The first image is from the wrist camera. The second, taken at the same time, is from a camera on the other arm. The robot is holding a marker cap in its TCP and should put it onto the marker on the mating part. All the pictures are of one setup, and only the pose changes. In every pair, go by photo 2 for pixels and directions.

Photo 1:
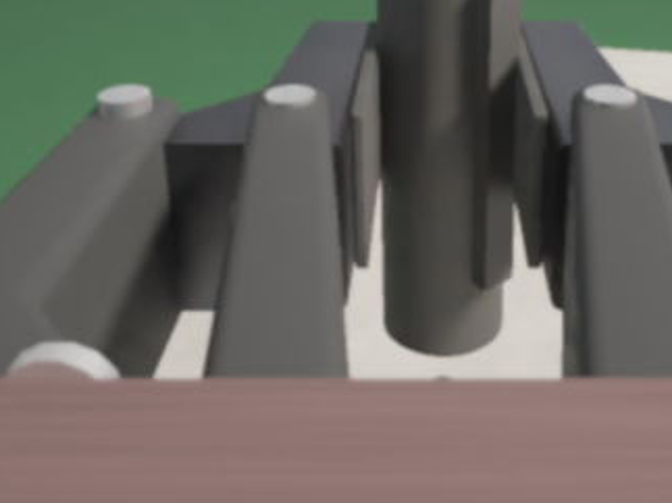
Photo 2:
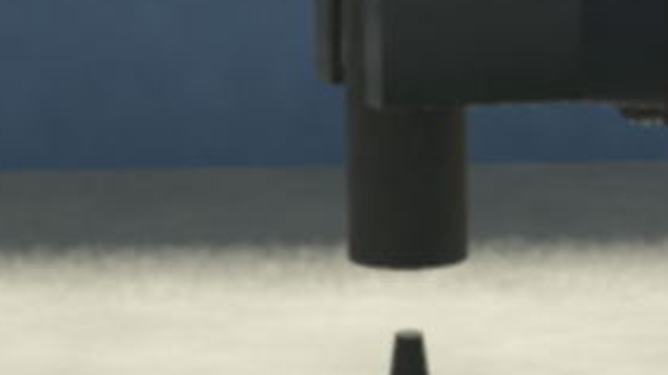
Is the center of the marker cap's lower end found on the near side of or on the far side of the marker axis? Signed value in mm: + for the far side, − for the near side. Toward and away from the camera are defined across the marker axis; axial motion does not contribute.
0.0
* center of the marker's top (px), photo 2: [408, 332]

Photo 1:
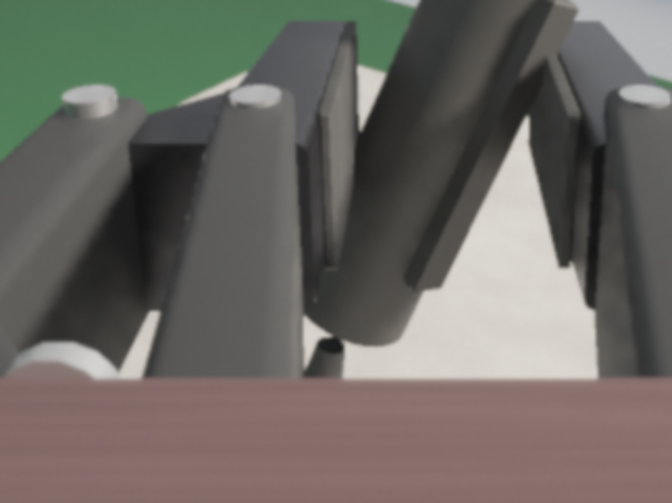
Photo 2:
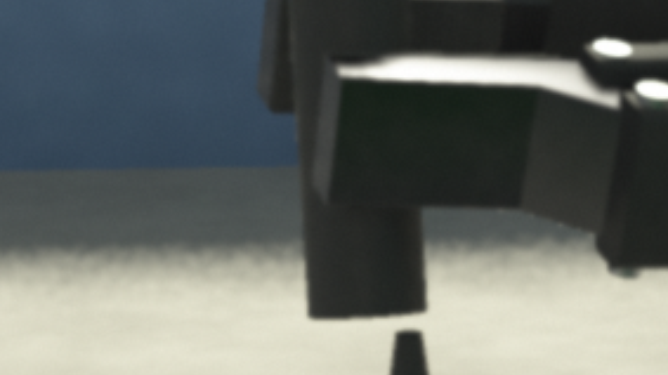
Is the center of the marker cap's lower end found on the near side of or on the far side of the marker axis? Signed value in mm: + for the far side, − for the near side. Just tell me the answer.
-0.3
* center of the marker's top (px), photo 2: [408, 332]

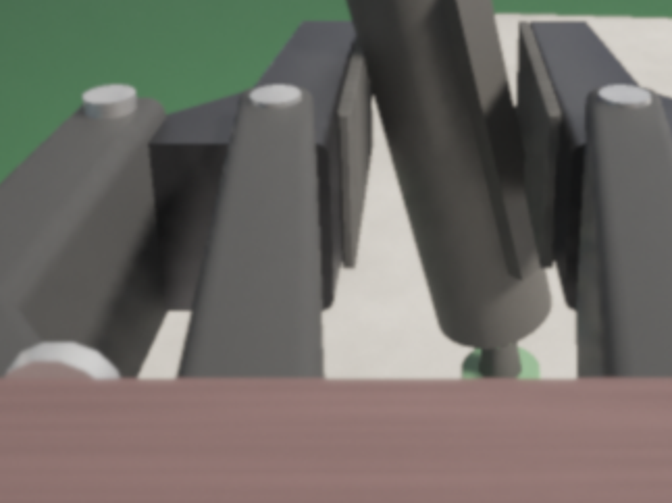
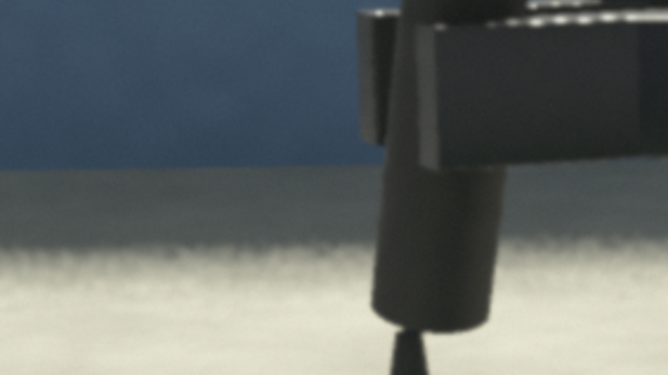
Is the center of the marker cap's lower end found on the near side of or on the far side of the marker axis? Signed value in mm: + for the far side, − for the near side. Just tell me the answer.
0.1
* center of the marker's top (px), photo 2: [408, 332]
